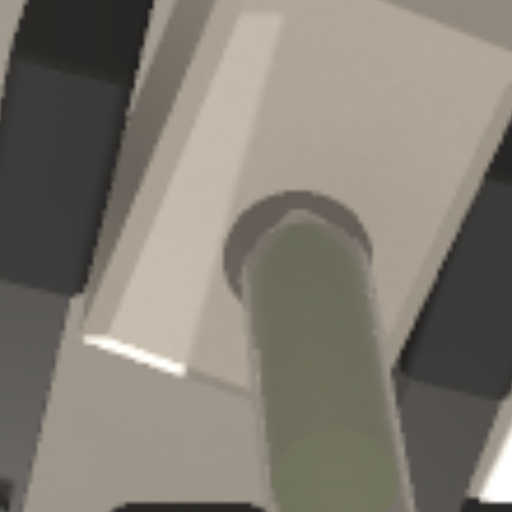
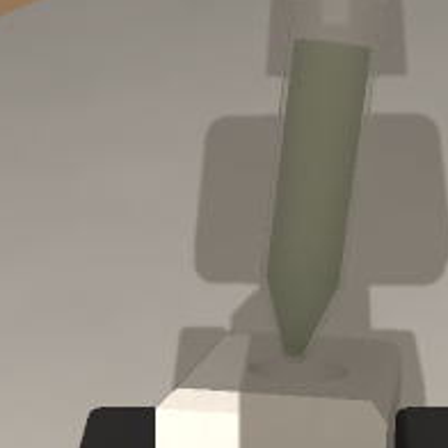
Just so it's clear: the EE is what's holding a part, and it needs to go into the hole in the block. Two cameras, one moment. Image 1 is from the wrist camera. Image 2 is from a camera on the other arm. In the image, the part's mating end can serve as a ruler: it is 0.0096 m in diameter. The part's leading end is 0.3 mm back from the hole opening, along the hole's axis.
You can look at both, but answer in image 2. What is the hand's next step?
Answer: Swing the part's tail end 5° left and 4° farther from the camera, pivoting on its leading end. Shift the part 0.8 mm right and 3.1 mm closer to the camera. Then guide it straight in.
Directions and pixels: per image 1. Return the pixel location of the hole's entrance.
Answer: (298, 260)
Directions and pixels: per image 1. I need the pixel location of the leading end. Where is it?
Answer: (299, 222)
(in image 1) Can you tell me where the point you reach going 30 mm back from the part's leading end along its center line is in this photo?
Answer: (328, 442)
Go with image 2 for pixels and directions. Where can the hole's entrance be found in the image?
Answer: (298, 369)
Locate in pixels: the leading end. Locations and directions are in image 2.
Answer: (292, 360)
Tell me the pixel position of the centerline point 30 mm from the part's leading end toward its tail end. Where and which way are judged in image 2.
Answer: (326, 91)
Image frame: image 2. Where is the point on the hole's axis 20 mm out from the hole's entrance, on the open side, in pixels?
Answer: (305, 187)
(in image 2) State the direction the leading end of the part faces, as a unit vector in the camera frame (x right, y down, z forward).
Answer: [-0.12, 0.94, 0.31]
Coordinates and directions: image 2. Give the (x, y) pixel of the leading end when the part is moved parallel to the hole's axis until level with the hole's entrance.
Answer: (292, 363)
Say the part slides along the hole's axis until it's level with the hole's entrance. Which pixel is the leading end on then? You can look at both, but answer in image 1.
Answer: (299, 221)
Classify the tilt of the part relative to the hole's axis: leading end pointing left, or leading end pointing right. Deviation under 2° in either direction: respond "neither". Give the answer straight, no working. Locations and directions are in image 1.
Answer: Left
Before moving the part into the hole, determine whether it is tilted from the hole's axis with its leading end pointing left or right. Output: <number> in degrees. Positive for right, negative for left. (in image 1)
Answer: -4
